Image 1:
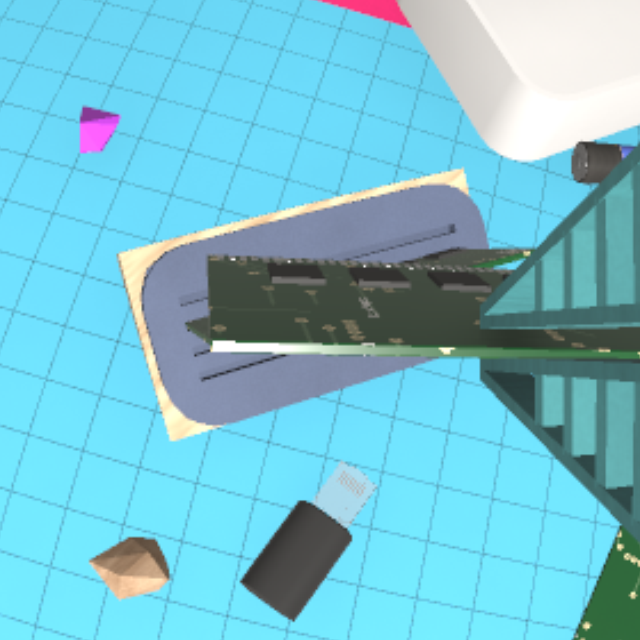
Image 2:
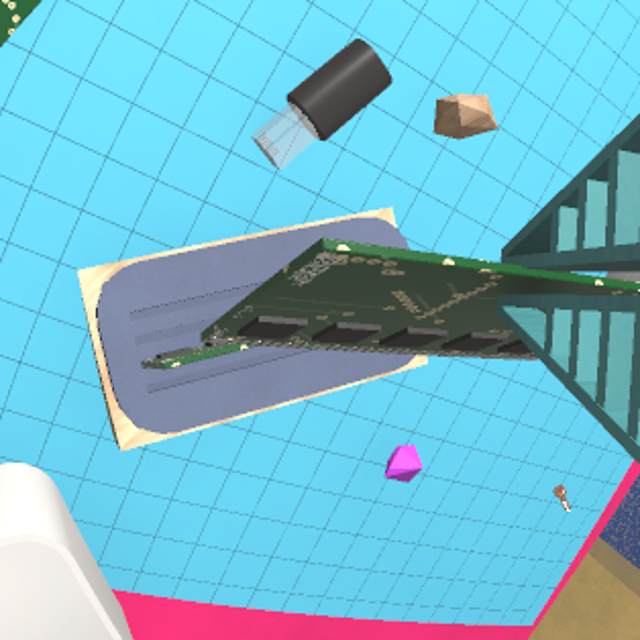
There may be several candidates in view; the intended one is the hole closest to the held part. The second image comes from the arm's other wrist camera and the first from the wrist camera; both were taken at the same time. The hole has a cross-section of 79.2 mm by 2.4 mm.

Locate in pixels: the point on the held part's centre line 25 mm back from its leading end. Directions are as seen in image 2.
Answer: (457, 318)

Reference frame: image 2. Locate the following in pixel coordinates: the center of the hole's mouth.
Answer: (278, 354)

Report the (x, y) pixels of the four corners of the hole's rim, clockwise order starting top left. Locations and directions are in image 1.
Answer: (181, 296), (451, 224), (453, 232), (184, 305)

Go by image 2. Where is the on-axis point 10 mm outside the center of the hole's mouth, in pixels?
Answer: (288, 354)

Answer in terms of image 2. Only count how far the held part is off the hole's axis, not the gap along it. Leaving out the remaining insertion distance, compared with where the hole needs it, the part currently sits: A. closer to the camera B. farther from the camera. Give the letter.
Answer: B

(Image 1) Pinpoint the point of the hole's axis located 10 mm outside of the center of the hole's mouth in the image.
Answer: (333, 262)

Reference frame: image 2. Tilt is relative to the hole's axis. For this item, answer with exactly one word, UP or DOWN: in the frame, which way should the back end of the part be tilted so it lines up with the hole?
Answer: DOWN

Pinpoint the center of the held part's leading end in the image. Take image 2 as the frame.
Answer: (386, 349)

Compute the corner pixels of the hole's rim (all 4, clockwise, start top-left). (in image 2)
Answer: (149, 383), (395, 320), (397, 327), (151, 392)

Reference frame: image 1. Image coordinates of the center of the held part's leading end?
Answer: (419, 268)

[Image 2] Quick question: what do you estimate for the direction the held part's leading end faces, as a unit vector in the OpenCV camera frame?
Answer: [-0.62, 0.29, 0.73]

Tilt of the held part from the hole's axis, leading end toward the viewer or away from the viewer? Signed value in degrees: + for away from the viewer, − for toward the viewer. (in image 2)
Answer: -8

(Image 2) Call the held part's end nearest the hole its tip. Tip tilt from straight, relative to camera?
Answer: 8° toward the camera.

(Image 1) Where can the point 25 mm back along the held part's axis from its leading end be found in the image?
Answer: (456, 302)

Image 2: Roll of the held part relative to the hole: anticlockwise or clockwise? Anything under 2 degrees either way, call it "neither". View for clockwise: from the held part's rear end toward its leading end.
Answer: Clockwise

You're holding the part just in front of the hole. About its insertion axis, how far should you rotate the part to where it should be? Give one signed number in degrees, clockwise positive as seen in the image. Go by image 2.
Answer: -16°

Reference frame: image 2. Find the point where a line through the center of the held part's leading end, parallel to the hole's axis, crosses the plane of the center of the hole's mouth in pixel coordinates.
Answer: (284, 353)

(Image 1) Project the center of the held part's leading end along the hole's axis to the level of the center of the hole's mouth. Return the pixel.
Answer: (317, 263)

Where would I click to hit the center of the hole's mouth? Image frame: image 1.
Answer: (322, 262)

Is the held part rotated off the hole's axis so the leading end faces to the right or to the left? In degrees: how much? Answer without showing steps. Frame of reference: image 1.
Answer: Right, 7 degrees

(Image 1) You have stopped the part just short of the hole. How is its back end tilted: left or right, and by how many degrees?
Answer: Left, 7°
